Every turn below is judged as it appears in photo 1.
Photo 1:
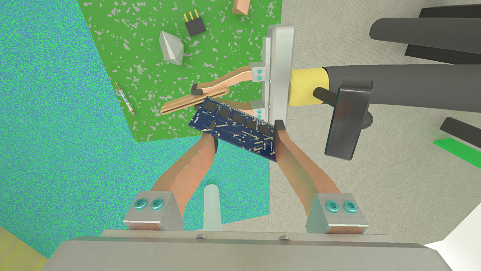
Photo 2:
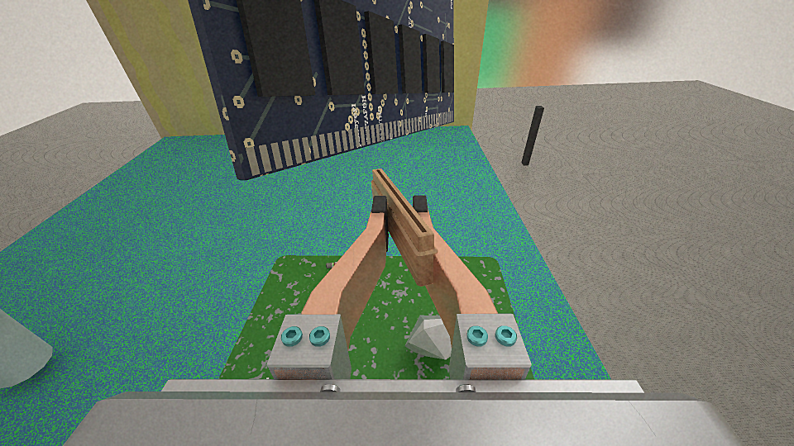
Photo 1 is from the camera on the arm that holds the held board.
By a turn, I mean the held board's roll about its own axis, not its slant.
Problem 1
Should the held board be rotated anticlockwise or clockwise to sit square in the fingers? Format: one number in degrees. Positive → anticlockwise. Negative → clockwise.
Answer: 24

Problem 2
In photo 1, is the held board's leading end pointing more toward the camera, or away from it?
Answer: away
